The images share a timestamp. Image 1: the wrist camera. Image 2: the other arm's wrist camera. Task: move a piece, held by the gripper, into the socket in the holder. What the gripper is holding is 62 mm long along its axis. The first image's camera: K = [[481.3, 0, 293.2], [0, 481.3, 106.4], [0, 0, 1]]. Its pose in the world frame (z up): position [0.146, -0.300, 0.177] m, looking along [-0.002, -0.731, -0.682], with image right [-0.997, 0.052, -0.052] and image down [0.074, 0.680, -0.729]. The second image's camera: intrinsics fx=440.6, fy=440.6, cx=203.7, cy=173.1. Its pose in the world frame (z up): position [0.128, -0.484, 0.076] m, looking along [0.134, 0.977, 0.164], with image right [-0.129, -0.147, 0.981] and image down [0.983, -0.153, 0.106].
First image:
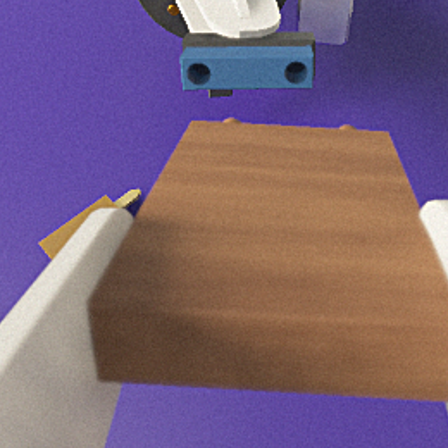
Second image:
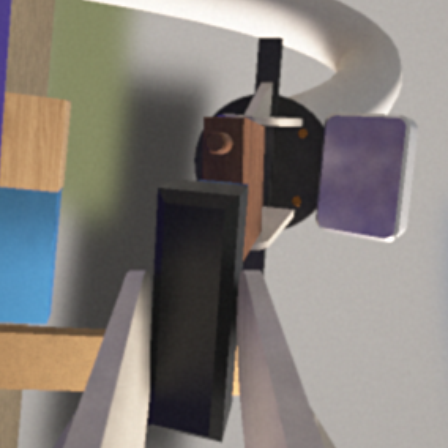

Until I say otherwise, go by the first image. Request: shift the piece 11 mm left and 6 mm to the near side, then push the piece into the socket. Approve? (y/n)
No. Swing the piece's back end 3 deg right, pivoting on its leading end. Roll it 3 deg counterclockwise, as seen from its back end. Then make that move, and slide it straight in.
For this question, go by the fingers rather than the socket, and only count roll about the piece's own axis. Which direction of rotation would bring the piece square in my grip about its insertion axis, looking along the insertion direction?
Counterclockwise
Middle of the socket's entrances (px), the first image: x=247, y=73
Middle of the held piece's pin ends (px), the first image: x=289, y=131
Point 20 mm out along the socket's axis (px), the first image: x=243, y=99
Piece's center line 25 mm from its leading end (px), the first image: x=286, y=186
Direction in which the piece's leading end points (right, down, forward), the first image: [0.02, -0.35, 0.94]
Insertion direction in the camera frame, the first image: [-0.04, -0.37, 0.93]
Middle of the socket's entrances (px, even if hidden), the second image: x=218, y=269
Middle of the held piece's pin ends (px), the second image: x=213, y=194
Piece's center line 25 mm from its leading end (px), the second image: x=231, y=186
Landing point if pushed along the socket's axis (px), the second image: x=189, y=214
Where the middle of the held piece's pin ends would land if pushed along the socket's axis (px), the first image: x=287, y=95
